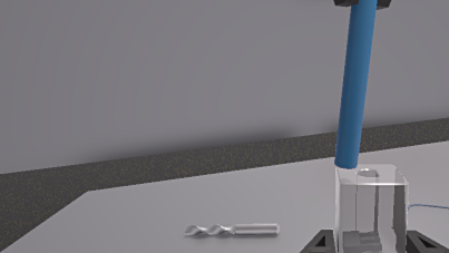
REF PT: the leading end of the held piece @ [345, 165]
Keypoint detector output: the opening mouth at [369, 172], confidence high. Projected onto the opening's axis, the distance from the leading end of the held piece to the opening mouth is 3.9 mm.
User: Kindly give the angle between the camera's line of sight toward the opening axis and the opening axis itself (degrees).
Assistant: 73

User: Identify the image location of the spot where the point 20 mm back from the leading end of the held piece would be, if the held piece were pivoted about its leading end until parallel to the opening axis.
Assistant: [347, 100]

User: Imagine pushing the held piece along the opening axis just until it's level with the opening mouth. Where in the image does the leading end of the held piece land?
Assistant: [345, 178]

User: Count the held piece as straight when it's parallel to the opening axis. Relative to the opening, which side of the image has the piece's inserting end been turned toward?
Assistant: Left

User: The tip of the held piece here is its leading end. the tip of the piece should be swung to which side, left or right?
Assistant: right

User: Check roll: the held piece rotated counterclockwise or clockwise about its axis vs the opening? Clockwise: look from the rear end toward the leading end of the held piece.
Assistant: counterclockwise

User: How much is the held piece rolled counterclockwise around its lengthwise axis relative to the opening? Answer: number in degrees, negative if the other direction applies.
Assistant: 27

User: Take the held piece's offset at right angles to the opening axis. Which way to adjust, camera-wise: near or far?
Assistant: Far.

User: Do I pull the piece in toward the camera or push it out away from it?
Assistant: Push it out away from the camera, 6 mm.
